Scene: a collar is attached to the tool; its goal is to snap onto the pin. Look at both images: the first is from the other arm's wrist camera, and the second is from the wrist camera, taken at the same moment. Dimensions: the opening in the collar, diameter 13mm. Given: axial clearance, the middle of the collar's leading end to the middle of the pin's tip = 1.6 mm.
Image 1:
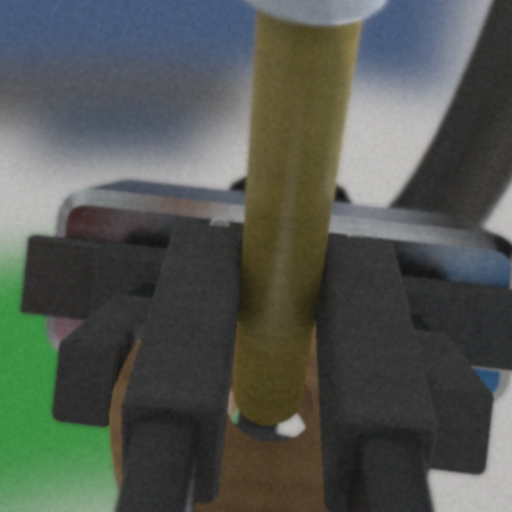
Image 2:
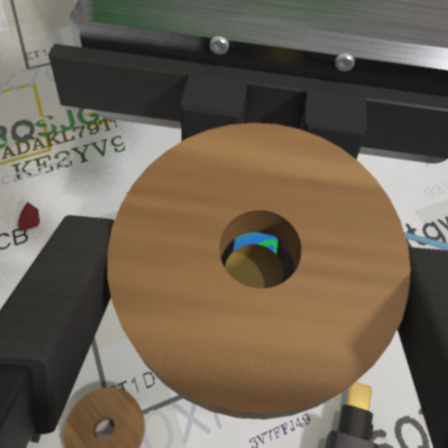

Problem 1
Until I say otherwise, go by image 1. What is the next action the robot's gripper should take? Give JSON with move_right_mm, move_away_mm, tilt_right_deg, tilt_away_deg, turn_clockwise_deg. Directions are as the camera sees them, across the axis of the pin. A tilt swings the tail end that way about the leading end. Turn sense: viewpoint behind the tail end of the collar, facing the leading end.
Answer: {"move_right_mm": -0.4, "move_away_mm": 0.2, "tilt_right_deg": 0, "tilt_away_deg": 0, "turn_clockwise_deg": 0}
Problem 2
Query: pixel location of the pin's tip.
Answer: (268, 393)
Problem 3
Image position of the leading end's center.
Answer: (270, 401)
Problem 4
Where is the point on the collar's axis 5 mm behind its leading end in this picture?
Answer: (267, 420)
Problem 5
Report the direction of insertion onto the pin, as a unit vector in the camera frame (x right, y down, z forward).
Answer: [0.06, -0.81, -0.58]
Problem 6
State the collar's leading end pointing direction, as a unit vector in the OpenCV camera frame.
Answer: [0.06, -0.81, -0.58]
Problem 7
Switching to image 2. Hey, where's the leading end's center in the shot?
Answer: (257, 267)
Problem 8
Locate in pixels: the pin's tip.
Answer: (254, 271)
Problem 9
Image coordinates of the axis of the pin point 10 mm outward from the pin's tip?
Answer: (257, 250)
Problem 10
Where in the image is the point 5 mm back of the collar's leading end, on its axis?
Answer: (258, 257)
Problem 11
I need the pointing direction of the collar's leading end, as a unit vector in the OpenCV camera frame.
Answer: [-0.05, 0.51, 0.86]
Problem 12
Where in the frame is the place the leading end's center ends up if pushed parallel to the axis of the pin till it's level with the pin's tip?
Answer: (256, 270)
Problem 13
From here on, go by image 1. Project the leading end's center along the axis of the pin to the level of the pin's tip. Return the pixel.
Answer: (270, 395)
